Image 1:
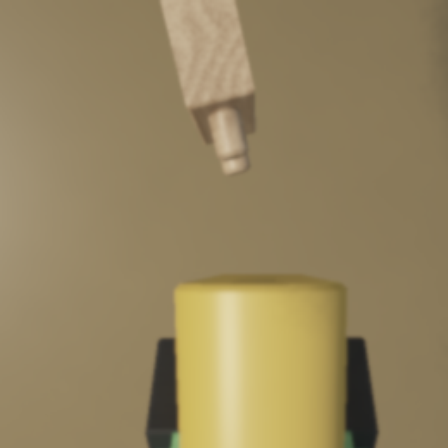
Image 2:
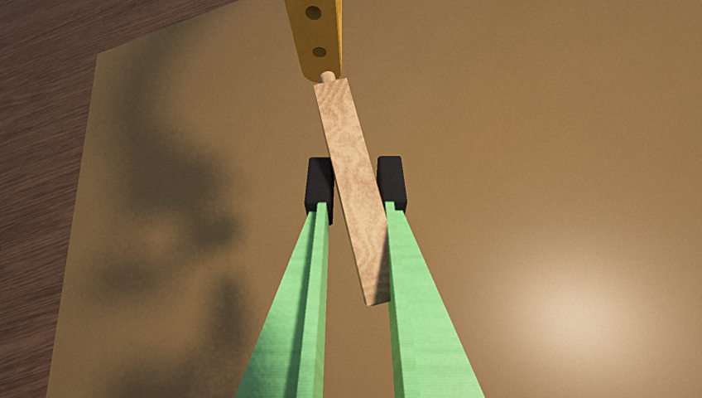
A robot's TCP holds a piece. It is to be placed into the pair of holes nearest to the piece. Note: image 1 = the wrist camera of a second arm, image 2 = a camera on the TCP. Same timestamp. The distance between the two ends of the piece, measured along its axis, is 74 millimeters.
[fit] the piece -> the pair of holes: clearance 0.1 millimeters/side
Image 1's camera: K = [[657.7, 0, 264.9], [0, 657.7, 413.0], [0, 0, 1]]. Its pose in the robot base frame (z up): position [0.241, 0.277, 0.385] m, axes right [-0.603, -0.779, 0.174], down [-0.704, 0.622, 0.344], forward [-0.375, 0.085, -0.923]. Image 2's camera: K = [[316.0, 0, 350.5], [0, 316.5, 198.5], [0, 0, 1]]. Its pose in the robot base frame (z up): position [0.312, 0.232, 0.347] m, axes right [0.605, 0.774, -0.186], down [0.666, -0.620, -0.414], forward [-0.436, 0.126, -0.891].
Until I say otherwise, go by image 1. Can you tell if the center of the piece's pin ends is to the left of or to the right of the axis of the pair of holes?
left
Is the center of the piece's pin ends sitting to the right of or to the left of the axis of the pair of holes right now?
left
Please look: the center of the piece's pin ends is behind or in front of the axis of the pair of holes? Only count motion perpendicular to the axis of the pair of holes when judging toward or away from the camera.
behind
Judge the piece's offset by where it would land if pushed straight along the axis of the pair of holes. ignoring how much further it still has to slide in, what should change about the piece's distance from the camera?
make it closer
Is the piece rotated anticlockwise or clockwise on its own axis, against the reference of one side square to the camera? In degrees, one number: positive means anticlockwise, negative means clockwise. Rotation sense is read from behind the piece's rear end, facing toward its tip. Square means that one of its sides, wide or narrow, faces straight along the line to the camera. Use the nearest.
0
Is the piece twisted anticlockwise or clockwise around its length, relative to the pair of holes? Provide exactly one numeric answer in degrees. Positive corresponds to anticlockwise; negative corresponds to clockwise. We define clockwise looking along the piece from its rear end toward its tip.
0
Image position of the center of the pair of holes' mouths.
(259, 275)
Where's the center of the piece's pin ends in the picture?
(236, 165)
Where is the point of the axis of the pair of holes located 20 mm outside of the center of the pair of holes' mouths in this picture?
(258, 151)
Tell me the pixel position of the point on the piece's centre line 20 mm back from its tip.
(207, 43)
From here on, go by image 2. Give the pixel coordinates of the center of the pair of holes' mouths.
(316, 34)
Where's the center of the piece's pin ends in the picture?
(328, 91)
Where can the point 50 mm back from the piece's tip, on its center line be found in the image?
(363, 223)
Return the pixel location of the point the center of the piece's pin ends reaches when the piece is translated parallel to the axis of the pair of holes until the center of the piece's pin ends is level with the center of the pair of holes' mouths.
(329, 49)
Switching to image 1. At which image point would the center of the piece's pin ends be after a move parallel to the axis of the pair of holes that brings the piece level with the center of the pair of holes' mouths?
(237, 275)
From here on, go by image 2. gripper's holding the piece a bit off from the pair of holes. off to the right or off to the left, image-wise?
to the right
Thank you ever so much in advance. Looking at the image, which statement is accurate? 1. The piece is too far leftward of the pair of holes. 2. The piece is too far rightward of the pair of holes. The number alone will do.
2
